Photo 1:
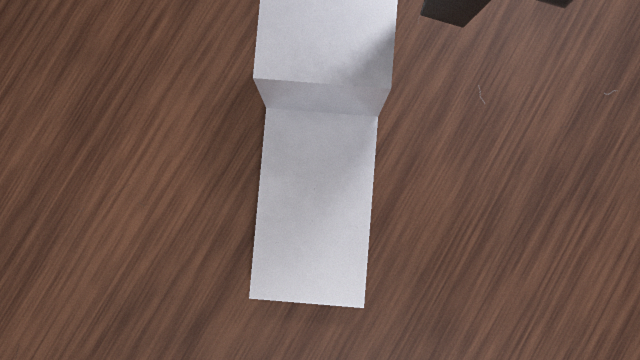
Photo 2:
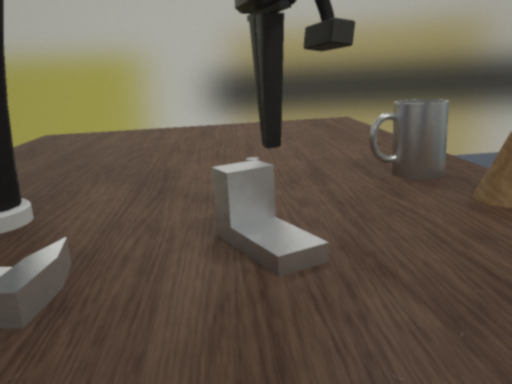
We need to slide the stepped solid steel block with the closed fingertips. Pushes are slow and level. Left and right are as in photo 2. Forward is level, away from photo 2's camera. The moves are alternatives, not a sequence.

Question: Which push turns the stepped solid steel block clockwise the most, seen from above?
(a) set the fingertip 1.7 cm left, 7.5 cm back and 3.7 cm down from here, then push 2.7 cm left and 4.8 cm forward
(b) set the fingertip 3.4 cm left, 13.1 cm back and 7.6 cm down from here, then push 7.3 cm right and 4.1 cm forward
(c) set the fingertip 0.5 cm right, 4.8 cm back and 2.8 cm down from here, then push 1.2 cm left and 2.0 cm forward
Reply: (a)
